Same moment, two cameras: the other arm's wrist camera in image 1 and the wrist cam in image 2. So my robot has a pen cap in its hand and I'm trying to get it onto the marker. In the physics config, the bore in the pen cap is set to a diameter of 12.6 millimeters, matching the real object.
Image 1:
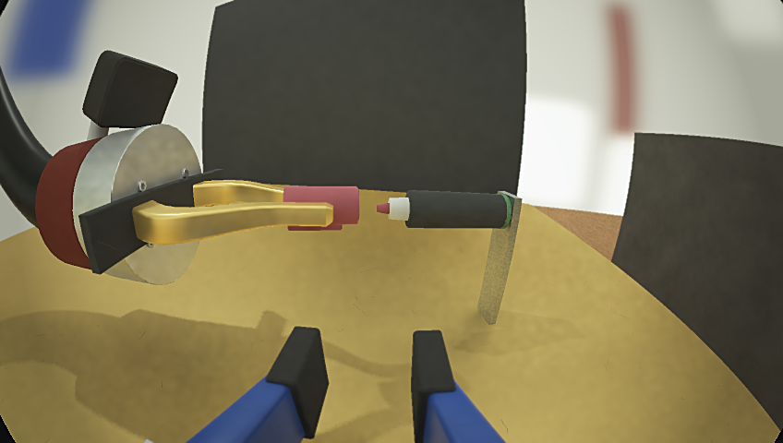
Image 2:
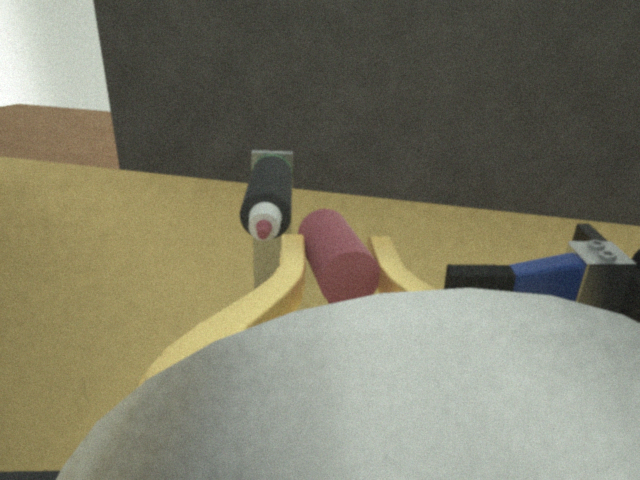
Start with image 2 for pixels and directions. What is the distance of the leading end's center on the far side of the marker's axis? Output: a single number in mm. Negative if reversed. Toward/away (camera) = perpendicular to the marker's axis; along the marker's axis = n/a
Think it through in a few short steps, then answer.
Image 2: leading end at (322, 232), marker at (262, 234)
Image 1: leading end at (356, 205), marker at (376, 208)
Let g be the gap along the axis, d the offset away from image 2's camera, and s the offset to the right in image 2
s ≈ 18.4 mm
In image 2 it looks -3.5 mm out along the axis: 0.43 g + 0.89 d - 0.14 s = -3.5
In image 1 it looks 8.0 mm out along the axis: 1.0 g + 0.02 d - 0.07 s = 8.0
Solving: g = 9.4 mm, d = -5.6 mm
Answer: -5.6
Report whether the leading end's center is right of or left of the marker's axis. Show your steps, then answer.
Leading end at (322, 232), marker at (262, 234)
Gap along the axis ≈ 9.3 mm
Pushed straight on, it lands at (320, 219)
Its miss has a component of 58.0 px right
Scale that way ≈ 3.15 px/mm
Offset = 58.0 / 3.15 = 18.4 mm
Answer: right
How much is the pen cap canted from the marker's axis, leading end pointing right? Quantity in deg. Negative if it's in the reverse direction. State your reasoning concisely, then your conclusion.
Leading end at (322, 232)
20 mm back along its center line: (340, 263)
If it were straight, that would be at (327, 264)
The difference has a component of 13.4 px right
At about 3.91 px/mm, that's 13.4 / 3.91 = 3.4 mm
Its rear end leans asin(3.4 / 20) = 10° that way, so its leading end points left
Answer: -10
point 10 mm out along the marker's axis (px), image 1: (355, 207)
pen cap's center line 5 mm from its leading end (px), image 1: (344, 205)
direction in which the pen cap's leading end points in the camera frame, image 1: [0.95, -0.01, 0.30]
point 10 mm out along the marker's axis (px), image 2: (260, 249)
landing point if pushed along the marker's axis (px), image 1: (380, 205)
